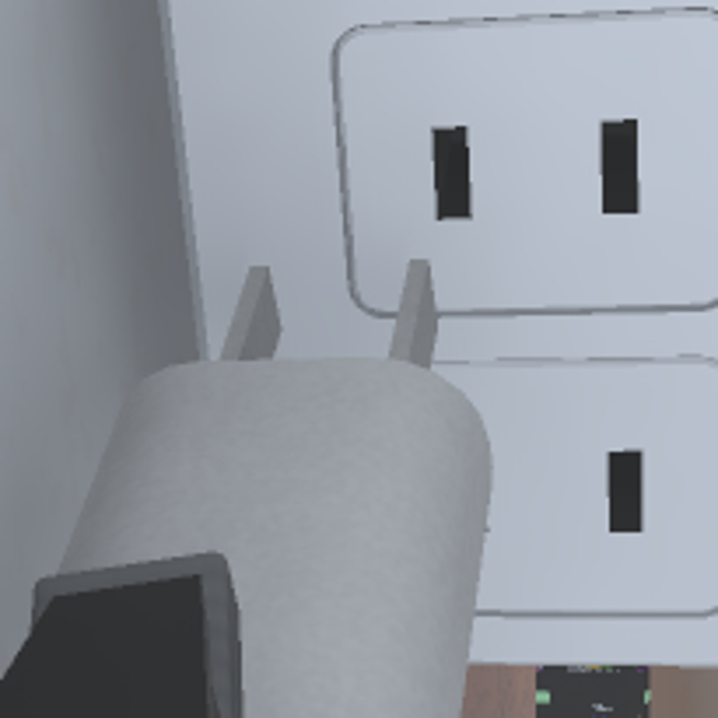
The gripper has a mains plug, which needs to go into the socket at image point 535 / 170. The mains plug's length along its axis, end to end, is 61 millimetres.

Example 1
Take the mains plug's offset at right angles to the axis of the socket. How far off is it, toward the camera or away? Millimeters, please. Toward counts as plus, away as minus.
-12 mm
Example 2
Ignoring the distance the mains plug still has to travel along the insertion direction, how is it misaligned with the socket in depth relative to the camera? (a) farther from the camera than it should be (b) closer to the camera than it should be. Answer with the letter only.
a
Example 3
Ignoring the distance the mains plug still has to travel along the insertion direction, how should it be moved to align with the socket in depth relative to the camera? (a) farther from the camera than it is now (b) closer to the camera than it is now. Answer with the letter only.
b
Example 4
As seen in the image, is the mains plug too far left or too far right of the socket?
Too far left
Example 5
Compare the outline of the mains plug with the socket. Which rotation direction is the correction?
Clockwise
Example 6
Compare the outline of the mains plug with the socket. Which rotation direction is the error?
Counterclockwise
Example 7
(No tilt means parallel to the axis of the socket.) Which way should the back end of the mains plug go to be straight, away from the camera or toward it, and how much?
Toward the camera, 12 degrees.
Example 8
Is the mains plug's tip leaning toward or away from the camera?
It's leaning toward the camera.
